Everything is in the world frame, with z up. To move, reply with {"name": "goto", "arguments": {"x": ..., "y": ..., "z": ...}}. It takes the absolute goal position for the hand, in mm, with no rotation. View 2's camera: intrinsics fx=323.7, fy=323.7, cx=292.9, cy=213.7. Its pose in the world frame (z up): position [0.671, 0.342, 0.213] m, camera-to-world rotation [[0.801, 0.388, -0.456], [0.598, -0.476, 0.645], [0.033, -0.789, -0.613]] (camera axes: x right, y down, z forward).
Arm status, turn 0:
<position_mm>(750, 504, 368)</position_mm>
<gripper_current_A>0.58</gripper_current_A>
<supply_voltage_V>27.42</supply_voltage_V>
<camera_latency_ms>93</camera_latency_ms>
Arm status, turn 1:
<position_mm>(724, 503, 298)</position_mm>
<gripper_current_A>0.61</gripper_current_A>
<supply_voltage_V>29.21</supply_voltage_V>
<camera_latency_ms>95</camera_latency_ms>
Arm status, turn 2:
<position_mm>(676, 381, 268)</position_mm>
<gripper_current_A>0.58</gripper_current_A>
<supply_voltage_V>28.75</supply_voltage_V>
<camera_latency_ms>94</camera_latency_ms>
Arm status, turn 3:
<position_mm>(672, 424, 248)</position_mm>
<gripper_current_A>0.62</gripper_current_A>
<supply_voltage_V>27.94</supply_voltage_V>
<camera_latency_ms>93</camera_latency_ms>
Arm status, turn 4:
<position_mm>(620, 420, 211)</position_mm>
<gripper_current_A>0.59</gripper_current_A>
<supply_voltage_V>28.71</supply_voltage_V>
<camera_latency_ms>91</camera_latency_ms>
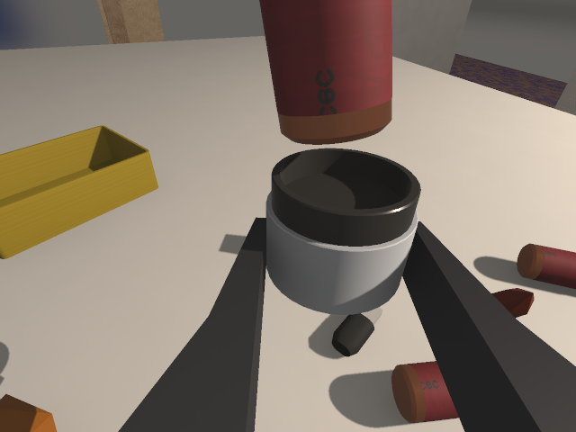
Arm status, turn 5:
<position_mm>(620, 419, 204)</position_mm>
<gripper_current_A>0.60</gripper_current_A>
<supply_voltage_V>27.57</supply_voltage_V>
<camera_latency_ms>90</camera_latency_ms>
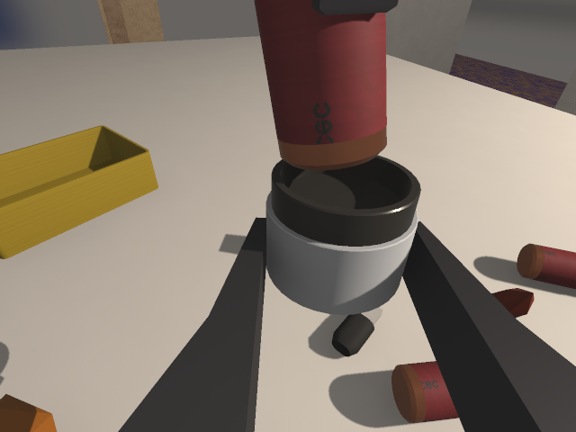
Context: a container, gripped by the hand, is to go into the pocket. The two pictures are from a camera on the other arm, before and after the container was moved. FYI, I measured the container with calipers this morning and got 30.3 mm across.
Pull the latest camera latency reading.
90 ms
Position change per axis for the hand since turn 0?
(-130, -85, -164)
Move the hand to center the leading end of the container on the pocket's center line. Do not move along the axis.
{"name": "goto", "arguments": {"x": 626, "y": 416, "z": 205}}
